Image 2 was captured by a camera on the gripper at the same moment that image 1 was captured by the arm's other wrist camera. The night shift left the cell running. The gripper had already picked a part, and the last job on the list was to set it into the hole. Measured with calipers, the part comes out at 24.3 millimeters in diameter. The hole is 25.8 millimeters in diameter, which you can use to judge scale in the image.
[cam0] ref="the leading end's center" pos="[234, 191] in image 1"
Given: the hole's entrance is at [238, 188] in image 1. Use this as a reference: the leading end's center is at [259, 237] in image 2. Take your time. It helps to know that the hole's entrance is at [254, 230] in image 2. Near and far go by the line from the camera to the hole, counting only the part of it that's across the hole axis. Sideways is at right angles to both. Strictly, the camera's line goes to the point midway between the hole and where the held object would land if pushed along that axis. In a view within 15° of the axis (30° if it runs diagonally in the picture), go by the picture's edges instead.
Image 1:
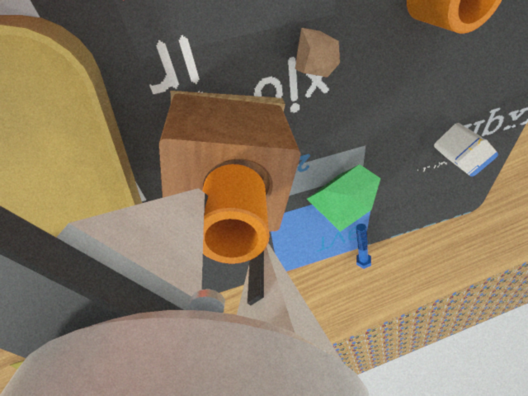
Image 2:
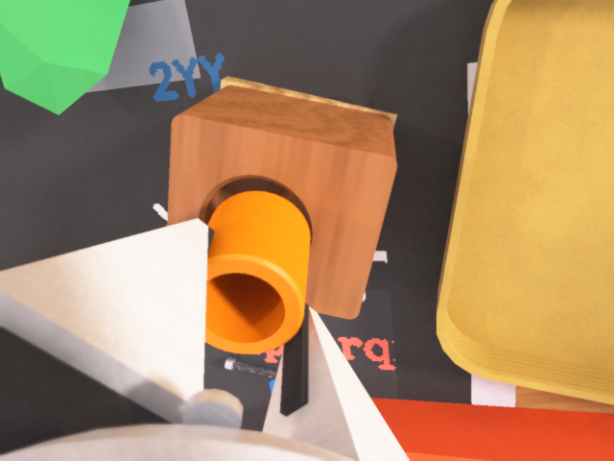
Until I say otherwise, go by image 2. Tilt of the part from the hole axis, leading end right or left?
left

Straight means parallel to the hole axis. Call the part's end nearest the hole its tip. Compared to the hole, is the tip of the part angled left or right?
Left.

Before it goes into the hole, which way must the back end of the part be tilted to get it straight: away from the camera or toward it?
The back end must be tilted 2° toward the camera.

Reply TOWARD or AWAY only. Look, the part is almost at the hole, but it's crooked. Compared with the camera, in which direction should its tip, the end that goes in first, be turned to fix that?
AWAY
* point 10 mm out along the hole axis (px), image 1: [239, 204]
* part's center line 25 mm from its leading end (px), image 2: [242, 302]
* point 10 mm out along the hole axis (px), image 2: [245, 249]
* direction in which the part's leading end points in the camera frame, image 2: [0.05, -0.50, 0.86]
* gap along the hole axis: 2 mm
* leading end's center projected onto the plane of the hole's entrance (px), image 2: [261, 232]
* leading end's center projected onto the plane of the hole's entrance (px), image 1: [234, 187]
